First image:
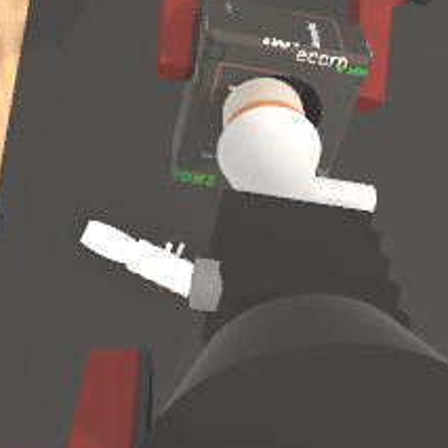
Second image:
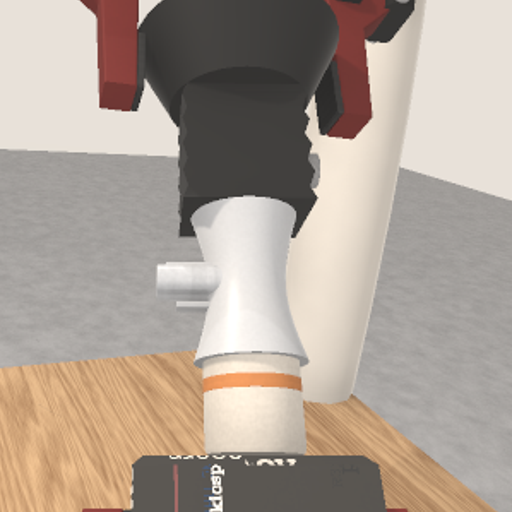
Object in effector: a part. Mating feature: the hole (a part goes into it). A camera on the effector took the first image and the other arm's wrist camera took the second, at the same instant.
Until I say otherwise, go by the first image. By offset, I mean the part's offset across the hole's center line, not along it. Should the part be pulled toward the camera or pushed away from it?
pushed
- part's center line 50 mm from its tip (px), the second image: (242,211)
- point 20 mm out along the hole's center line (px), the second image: (225,365)
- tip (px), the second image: (255,454)
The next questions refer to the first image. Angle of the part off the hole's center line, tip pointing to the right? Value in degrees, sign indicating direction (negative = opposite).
-1
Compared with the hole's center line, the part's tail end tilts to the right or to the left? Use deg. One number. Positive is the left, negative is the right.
-1
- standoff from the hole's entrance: 2.5 mm
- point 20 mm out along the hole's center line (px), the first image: (286,167)
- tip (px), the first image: (262,111)
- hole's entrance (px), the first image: (277,113)
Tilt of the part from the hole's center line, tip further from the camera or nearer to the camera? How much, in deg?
further, 6°
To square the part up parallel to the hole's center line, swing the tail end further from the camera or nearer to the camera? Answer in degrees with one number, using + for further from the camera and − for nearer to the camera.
6
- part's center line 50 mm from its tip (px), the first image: (286,255)
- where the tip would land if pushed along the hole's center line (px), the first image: (261,105)
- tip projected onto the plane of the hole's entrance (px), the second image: (256,468)
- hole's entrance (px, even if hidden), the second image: (231,470)
